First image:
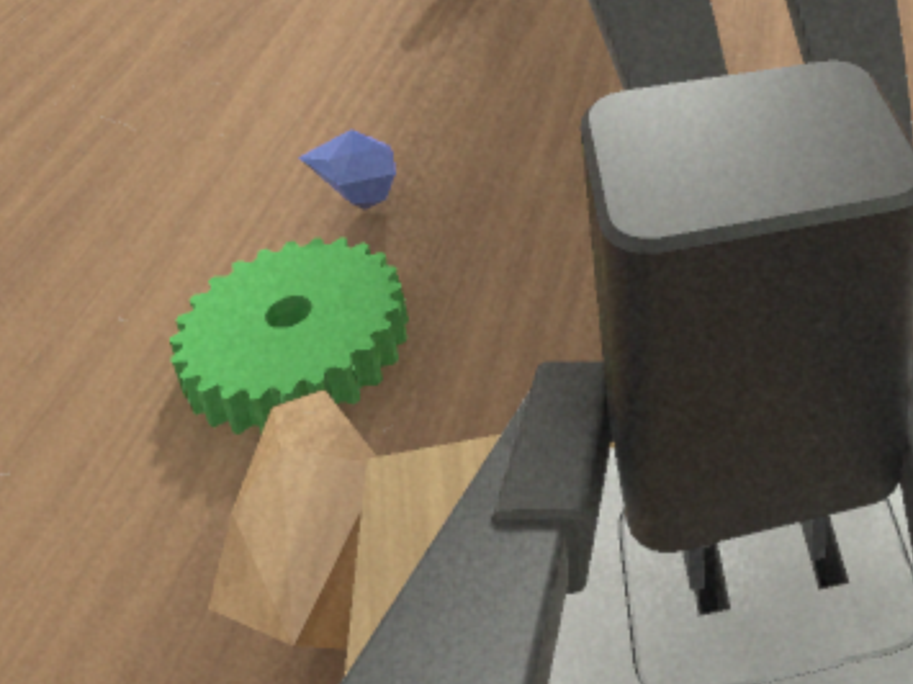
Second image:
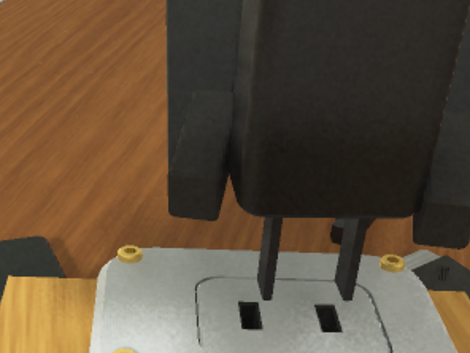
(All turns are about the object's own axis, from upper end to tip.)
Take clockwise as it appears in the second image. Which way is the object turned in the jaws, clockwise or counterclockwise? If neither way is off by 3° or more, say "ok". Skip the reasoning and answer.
counterclockwise

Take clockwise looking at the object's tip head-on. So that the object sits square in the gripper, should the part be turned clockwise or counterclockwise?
counterclockwise
